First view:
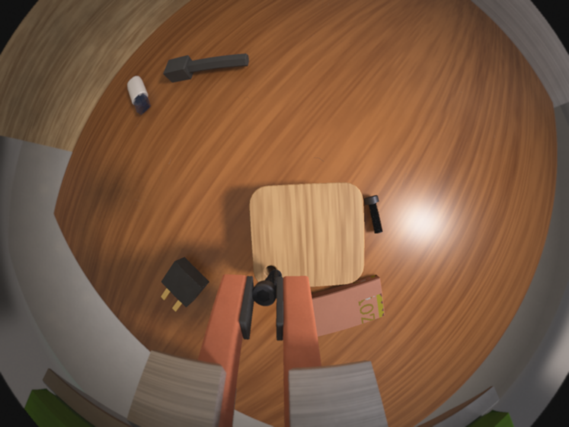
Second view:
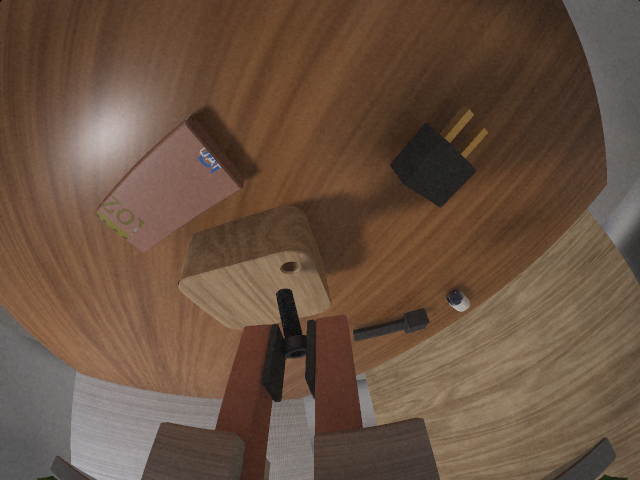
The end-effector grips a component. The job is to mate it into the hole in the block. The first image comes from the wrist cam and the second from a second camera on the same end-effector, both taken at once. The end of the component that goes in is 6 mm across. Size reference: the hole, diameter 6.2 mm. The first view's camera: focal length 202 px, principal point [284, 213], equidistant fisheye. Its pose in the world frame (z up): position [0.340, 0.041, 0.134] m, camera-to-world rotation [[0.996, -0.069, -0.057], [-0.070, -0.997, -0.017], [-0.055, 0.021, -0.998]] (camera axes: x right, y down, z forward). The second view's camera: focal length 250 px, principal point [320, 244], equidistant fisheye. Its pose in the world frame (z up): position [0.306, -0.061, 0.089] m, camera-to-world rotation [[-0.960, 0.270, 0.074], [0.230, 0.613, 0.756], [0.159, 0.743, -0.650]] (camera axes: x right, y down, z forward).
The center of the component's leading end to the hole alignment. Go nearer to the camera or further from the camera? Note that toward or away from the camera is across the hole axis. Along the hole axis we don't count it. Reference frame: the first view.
further
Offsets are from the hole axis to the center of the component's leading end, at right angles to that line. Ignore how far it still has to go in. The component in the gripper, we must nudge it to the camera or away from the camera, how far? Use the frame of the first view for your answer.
Away from the camera, 2.3 mm.
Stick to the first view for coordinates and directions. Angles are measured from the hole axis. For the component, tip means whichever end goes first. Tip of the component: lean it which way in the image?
Left
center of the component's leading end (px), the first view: [276, 275]
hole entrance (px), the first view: [270, 271]
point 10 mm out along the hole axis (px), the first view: [268, 277]
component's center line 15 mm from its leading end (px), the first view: [268, 287]
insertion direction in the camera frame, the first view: [0.06, -0.02, 1.00]
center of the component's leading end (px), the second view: [284, 293]
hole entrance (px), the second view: [290, 268]
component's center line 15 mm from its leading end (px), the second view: [292, 331]
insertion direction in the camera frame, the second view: [-0.16, -0.74, 0.65]
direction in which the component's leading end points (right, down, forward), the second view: [-0.26, -0.70, 0.67]
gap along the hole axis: 9.0 mm
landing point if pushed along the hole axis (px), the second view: [282, 272]
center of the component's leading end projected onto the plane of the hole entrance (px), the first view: [277, 269]
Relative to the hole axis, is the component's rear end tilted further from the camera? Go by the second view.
no
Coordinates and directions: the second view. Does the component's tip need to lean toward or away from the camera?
It needs to lean toward the camera.
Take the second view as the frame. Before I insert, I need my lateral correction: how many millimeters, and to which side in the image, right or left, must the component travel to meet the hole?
3.2 mm, right
